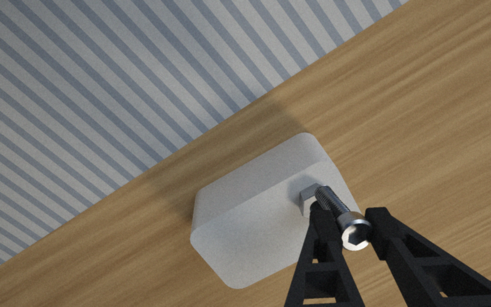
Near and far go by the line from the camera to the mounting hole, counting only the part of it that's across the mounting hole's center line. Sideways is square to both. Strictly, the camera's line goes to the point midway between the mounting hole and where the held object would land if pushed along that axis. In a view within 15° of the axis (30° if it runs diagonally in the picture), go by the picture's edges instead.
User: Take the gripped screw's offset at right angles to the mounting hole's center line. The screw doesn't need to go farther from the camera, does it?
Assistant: Yes, it does.

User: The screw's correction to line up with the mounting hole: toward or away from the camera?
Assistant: Away

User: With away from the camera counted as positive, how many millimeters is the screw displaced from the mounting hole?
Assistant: -9 mm

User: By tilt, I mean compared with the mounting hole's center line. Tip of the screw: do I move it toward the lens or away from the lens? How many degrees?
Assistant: Toward the lens, 2°

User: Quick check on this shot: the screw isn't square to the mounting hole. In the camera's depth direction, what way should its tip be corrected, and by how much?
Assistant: Toward the camera, 2°

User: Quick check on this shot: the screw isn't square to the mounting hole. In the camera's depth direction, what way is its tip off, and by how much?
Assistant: Away from the camera, 2°

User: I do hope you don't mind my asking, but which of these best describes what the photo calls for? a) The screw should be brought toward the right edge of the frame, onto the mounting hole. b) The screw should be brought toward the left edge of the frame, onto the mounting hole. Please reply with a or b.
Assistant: b

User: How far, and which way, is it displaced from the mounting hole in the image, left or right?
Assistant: 4 mm right

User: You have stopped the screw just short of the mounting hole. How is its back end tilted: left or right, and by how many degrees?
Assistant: Right, 5°
